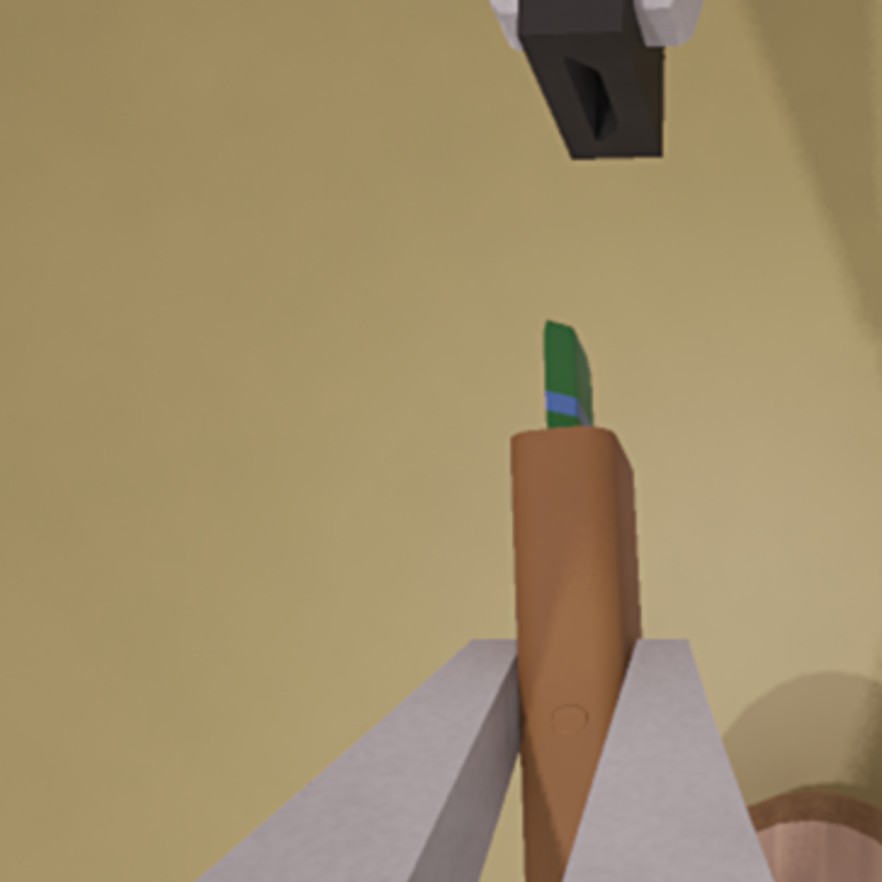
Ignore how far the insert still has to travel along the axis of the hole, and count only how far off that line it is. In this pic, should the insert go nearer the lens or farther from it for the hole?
Nearer
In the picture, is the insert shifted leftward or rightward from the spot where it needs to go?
It's shifted leftward.
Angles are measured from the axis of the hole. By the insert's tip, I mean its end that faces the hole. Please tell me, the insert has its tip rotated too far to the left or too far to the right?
Too far to the left.
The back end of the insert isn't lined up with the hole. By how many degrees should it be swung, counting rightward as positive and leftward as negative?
-4°
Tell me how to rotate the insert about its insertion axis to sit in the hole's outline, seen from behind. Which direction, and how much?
Counterclockwise, 3 degrees
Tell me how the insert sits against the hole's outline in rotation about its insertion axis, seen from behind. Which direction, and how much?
Clockwise, 3 degrees
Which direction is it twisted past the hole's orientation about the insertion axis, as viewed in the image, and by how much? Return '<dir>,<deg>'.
clockwise,3
